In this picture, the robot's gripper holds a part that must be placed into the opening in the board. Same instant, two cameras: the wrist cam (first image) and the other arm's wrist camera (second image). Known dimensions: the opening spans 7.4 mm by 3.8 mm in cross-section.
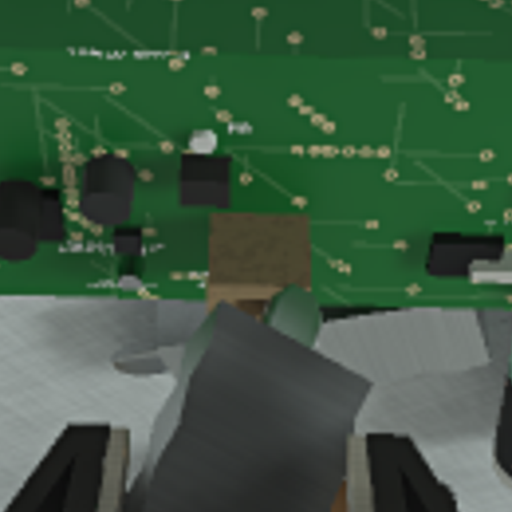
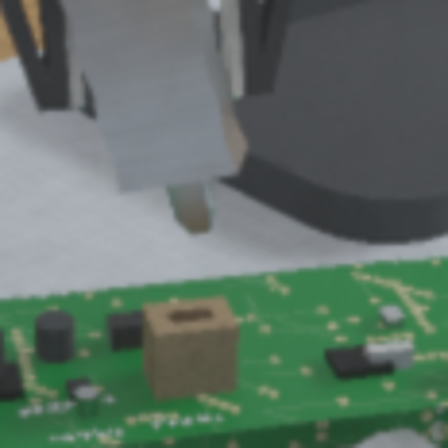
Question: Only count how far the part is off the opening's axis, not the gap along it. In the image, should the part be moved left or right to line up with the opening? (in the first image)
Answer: Left
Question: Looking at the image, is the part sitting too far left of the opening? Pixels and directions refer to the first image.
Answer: No
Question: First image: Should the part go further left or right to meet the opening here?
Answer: left
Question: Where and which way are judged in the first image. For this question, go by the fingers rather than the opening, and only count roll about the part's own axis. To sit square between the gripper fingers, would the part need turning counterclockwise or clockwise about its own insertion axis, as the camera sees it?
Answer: Counterclockwise
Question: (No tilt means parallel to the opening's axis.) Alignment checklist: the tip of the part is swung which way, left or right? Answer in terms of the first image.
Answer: right
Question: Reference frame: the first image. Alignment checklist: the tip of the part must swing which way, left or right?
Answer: left
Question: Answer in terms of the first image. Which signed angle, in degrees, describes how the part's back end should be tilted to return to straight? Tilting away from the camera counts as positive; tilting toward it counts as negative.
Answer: +6°
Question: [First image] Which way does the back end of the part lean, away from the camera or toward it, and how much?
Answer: Toward the camera, 6 degrees.
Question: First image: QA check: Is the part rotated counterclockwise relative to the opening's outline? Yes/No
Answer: No
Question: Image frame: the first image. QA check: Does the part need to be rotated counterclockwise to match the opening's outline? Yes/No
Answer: Yes
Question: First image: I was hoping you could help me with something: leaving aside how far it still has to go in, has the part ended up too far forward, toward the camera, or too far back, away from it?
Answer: forward
